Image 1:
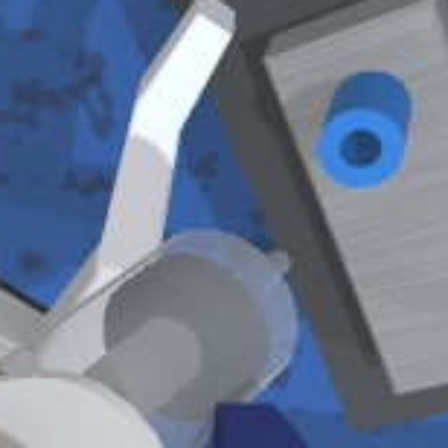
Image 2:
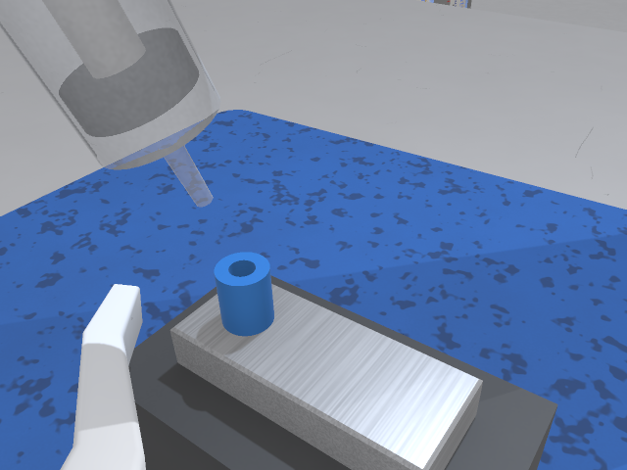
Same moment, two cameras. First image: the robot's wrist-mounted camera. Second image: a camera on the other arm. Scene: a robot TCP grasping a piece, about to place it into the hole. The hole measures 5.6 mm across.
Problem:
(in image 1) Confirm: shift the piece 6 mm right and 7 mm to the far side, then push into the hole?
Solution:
Not yet. That move goes the wrong way. Swing the piece's tail end 19.4° right, pivoting on its tip. Shift the piece 6 mm right and 7 mm to the near side. Then guide it straight in.
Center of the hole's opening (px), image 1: (360, 148)
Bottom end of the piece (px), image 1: (279, 260)
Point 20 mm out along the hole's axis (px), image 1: (343, 215)
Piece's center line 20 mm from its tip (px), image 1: (200, 325)
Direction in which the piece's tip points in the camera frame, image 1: [0.60, -0.48, 0.64]
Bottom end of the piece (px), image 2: (204, 201)
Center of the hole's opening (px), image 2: (242, 268)
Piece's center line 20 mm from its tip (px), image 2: (143, 102)
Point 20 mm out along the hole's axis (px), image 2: (231, 183)
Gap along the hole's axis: 22 mm
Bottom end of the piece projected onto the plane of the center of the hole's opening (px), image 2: (220, 297)
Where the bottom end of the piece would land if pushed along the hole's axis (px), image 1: (302, 186)
